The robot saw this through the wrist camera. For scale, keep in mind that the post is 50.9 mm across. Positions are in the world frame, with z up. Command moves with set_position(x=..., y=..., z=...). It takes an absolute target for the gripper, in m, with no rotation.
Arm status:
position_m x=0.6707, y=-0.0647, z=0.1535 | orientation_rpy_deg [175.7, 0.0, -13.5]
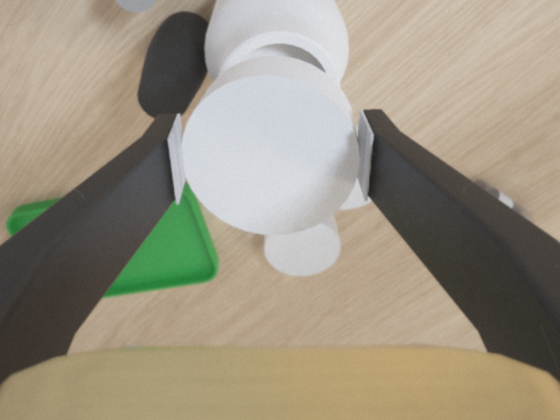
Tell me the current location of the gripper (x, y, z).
x=0.6707, y=-0.0647, z=0.1535
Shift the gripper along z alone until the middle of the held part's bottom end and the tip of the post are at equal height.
set_position(x=0.6707, y=-0.0647, z=0.1174)
